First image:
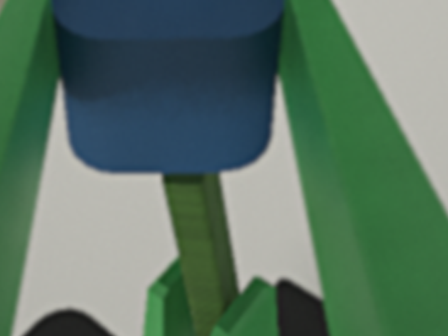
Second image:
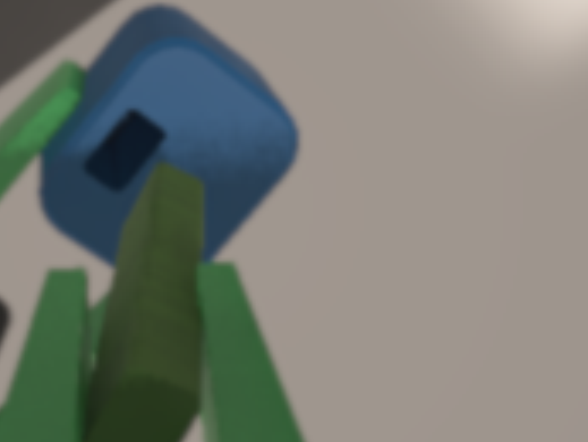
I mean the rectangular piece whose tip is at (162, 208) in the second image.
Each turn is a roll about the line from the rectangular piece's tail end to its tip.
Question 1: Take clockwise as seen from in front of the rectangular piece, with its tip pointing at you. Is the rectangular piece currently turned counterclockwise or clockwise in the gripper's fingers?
Counterclockwise
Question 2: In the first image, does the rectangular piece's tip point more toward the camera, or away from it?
Toward
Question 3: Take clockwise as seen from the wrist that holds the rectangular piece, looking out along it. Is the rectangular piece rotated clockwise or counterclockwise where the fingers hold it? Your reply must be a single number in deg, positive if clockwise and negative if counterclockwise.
+28
